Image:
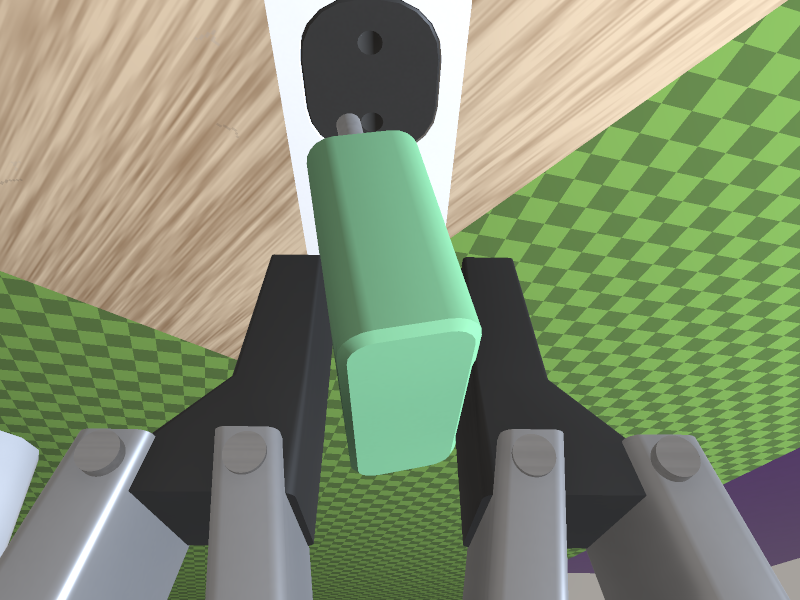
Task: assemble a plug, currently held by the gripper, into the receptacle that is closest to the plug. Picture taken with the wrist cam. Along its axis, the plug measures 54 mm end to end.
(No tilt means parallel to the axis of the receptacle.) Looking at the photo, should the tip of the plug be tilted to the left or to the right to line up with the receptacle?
To the right.
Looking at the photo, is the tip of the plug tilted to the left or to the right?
To the left.
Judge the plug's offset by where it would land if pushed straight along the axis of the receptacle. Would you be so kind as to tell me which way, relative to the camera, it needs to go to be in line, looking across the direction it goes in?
Toward the camera
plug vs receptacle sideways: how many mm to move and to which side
4.1 mm, right
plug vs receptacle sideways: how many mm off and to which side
4.1 mm, left
